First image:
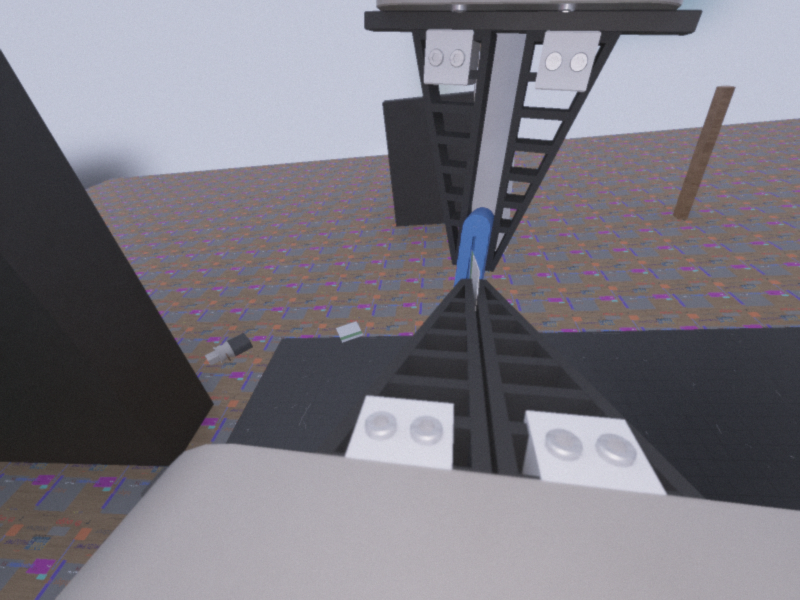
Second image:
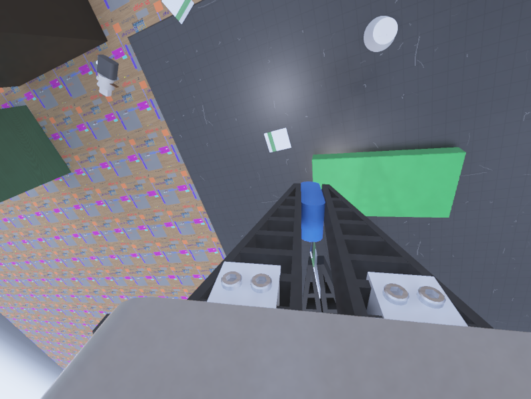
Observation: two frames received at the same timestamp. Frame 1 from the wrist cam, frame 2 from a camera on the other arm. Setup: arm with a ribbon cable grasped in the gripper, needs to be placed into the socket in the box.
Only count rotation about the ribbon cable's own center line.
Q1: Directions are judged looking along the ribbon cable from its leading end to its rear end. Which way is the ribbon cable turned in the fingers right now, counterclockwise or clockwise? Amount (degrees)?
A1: 0°
